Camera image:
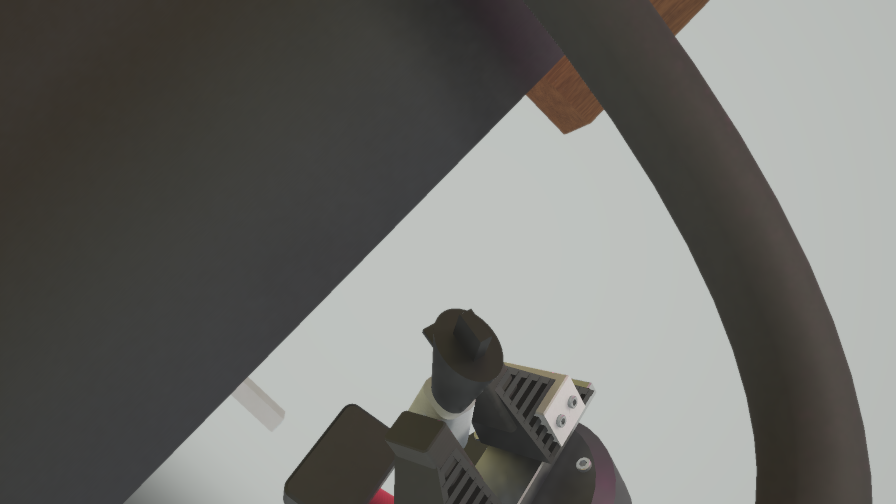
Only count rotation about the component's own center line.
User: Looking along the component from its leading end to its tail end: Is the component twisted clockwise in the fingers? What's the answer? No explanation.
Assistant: Yes
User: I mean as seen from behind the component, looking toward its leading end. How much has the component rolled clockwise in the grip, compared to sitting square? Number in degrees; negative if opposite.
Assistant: -23
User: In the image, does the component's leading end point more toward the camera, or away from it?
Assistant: Toward
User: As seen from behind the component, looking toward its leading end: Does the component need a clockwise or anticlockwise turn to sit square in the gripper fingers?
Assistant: Clockwise
